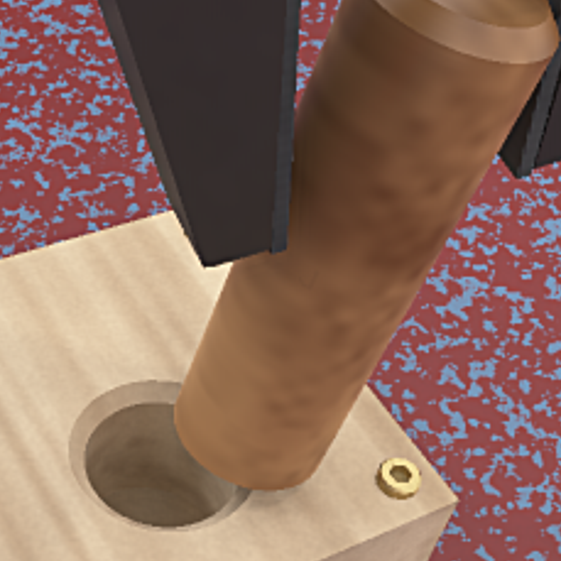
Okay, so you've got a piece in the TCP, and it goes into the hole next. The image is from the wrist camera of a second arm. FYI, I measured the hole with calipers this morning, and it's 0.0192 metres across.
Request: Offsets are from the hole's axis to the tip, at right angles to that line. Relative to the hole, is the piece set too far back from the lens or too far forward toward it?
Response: Too far back from the lens, 3.5 mm.
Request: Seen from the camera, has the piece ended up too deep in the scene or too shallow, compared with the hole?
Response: Too deep
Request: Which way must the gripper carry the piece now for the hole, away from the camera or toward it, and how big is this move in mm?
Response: Toward the camera, 3.5 mm.
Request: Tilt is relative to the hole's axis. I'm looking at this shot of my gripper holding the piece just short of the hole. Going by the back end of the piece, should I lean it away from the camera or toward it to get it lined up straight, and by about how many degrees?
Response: Toward the camera, 5.6°
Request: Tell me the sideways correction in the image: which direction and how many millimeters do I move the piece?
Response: Left, 9.0 mm
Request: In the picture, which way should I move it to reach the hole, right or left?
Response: left
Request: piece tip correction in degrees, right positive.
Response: 8.2
